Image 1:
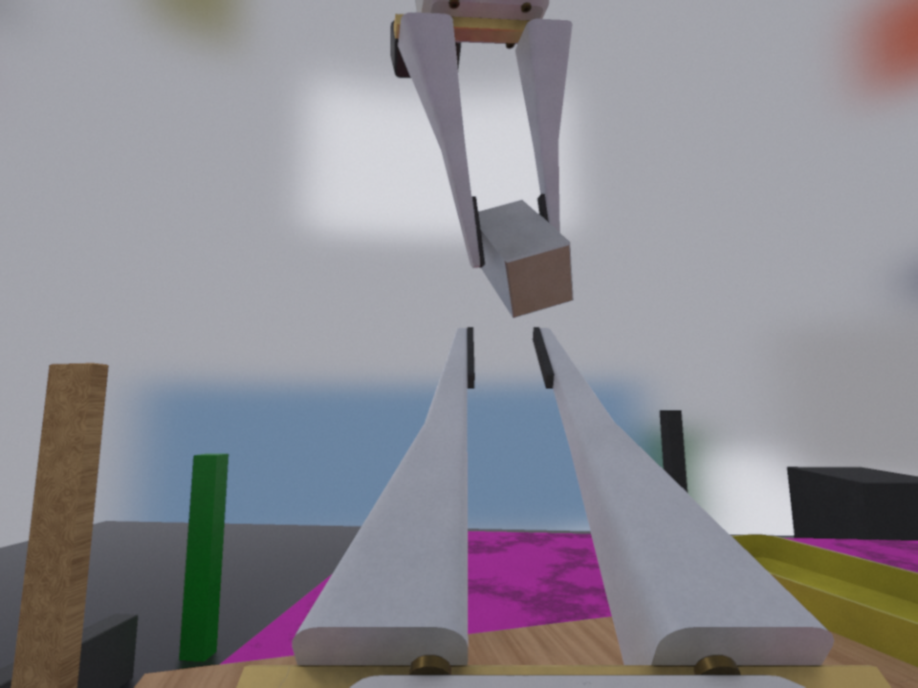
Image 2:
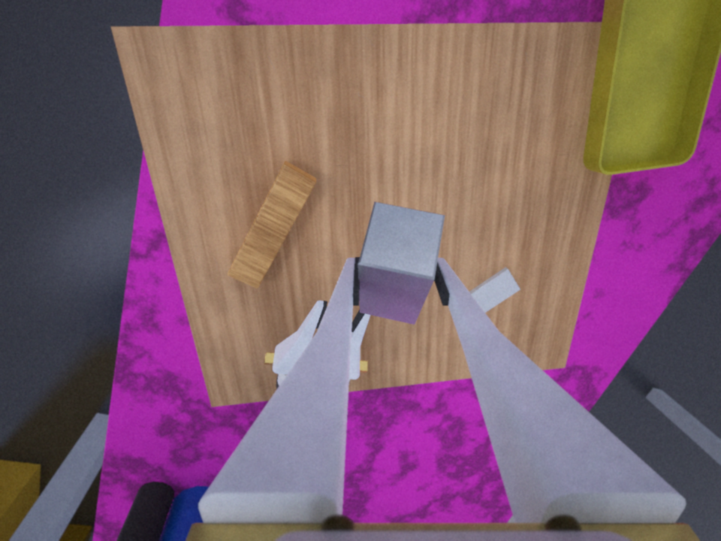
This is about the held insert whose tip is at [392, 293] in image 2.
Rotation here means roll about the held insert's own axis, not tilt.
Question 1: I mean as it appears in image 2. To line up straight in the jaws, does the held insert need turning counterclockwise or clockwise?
Counterclockwise
